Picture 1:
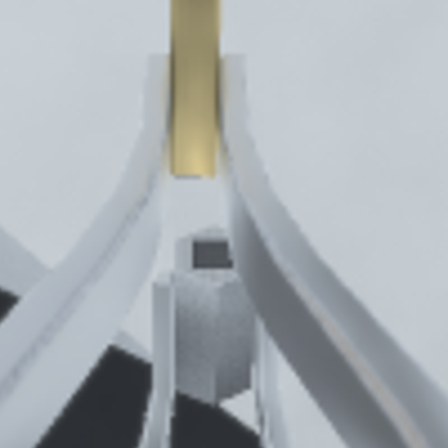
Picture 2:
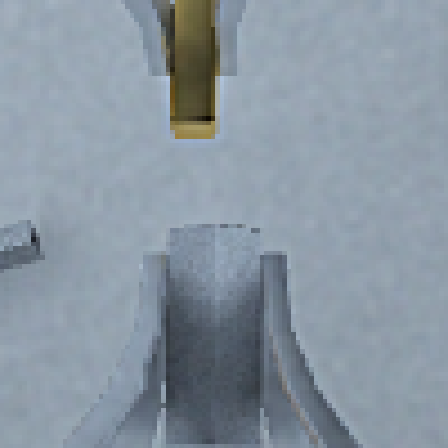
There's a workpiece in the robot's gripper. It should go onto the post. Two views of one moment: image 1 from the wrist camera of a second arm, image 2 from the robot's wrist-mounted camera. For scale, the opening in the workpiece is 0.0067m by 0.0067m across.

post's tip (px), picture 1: (194, 168)
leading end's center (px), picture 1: (215, 253)
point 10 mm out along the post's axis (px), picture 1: (194, 225)
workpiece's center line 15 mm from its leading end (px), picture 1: (213, 321)
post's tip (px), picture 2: (193, 131)
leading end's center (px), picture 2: (214, 235)
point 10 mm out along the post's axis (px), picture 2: (192, 198)
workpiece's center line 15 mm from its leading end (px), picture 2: (214, 347)
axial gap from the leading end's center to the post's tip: 15.3 mm
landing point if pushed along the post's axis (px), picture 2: (216, 131)
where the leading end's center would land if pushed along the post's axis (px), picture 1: (217, 168)
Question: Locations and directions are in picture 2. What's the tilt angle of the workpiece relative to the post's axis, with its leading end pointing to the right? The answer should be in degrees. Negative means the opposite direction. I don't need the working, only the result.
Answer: 0
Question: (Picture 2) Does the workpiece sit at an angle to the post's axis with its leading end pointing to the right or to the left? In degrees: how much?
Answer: 0°
